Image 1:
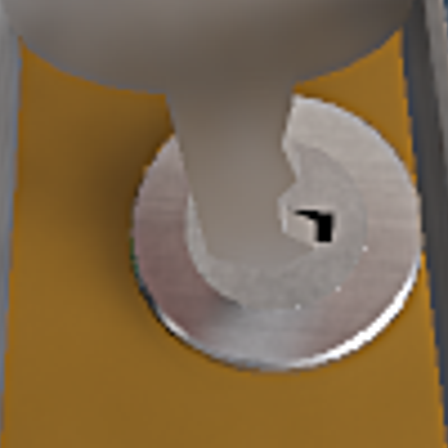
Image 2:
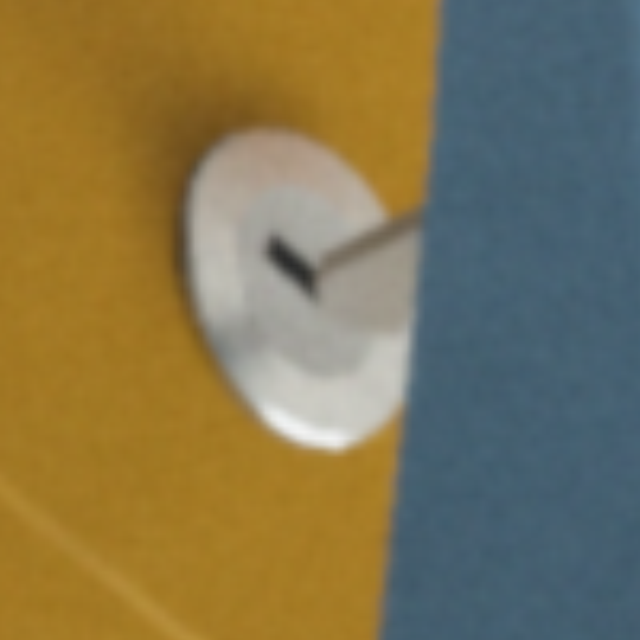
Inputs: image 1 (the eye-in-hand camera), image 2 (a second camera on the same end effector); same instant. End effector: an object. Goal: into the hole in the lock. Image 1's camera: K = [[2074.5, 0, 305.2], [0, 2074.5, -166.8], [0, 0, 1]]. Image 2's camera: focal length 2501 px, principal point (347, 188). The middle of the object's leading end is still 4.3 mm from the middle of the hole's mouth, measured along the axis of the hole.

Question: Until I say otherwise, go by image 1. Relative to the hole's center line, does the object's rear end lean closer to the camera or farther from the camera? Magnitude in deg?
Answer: Farther, 1°

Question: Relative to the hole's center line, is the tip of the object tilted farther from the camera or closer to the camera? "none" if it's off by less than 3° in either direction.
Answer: none

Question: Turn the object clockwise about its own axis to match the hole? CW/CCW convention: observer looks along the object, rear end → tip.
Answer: Yes

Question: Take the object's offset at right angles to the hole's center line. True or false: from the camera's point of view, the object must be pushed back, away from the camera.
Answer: True

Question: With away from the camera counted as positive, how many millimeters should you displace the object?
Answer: 4.4 mm

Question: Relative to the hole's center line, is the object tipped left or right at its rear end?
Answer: Left

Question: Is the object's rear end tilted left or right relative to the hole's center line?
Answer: Left

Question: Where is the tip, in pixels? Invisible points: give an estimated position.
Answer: (268, 254)

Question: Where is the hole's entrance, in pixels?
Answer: (276, 223)

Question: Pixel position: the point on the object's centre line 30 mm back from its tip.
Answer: (229, 71)

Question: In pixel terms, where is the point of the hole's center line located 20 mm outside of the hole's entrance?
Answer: (270, 111)

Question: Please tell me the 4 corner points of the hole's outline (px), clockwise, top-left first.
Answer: (221, 204), (334, 212), (331, 242), (217, 233)

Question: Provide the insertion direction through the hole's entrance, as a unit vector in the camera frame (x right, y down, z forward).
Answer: [0.01, 0.56, 0.83]

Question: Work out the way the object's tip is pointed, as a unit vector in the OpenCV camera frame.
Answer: [0.07, 0.57, 0.82]

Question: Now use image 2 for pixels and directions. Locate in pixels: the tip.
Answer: (335, 310)

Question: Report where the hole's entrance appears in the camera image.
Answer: (309, 281)

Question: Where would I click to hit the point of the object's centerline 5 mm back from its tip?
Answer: (384, 287)

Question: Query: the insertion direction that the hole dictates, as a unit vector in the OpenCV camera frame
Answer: [-0.72, 0.31, 0.62]

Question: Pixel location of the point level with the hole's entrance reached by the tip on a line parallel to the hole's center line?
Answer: (292, 327)

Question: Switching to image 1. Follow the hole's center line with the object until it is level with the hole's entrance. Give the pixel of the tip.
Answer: (269, 275)
